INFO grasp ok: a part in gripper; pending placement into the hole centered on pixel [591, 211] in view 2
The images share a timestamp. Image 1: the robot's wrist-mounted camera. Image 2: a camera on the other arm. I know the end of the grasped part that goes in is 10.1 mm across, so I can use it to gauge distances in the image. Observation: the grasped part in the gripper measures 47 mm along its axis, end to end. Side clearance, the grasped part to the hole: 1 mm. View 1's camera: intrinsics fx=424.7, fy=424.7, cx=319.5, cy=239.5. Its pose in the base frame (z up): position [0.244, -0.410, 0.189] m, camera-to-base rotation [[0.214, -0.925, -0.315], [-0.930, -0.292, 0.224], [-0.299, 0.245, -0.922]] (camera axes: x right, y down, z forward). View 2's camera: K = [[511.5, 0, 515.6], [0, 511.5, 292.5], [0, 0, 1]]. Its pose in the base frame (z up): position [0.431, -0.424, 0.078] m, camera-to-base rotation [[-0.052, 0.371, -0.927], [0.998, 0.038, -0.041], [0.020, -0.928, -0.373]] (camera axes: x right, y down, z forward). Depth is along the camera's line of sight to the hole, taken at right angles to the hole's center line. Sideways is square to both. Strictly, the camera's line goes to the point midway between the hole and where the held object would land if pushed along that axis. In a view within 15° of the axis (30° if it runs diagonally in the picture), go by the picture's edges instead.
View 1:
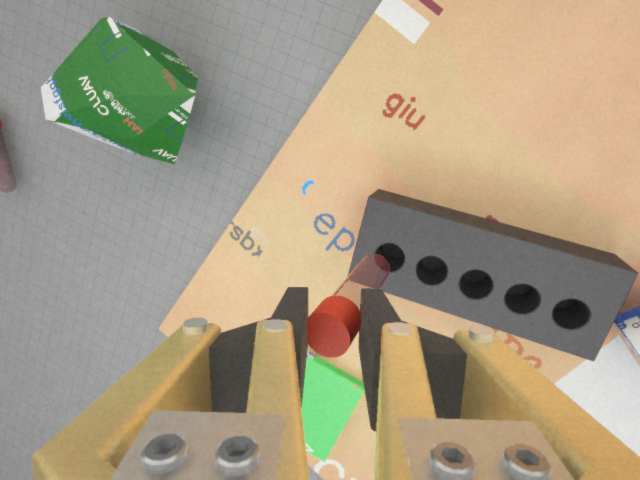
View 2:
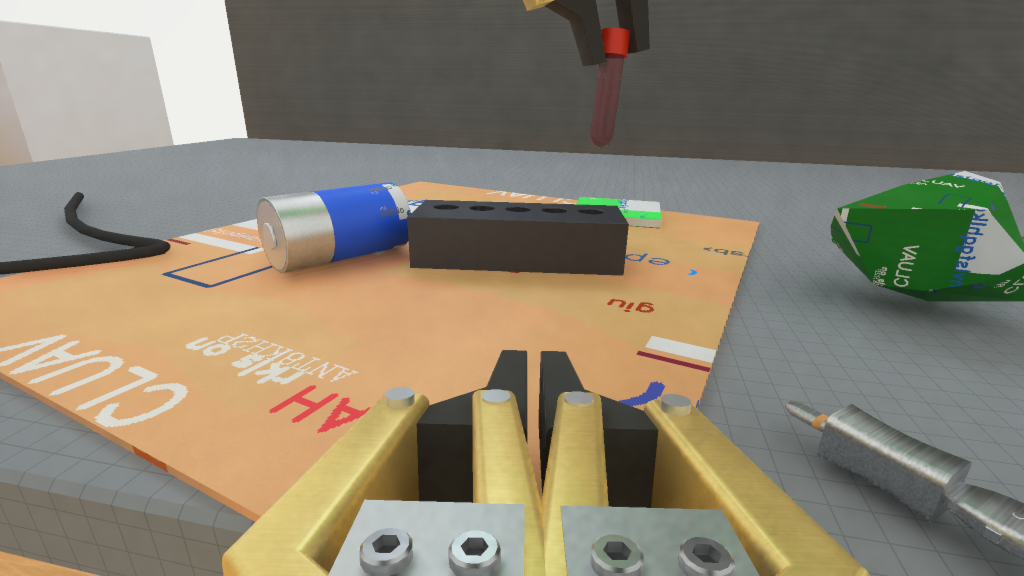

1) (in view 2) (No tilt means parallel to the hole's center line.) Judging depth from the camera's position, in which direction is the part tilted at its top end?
Away from the camera's position
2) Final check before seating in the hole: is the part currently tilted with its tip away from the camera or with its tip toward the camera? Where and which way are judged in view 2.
It is tilted with its tip 7° toward the camera.
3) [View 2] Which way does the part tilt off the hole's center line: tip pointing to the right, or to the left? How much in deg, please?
left, 3 degrees
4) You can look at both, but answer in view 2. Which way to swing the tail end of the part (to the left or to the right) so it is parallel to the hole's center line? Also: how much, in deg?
left, 3 degrees
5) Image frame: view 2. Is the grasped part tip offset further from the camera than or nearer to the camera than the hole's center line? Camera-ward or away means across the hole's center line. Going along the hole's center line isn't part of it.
nearer
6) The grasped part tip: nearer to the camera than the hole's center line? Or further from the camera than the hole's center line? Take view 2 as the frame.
nearer
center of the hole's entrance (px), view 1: (389, 258)
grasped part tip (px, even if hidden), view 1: (378, 263)
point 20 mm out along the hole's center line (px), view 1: (380, 273)
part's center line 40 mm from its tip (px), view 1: (335, 322)
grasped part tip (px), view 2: (599, 147)
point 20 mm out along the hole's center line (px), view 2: (594, 168)
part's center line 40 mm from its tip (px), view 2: (613, 48)
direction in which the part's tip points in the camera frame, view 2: [-0.10, 0.96, 0.27]
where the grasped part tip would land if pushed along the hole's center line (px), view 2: (594, 214)
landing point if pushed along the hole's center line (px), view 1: (391, 241)
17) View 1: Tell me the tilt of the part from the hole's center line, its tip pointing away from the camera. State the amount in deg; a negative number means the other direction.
-7
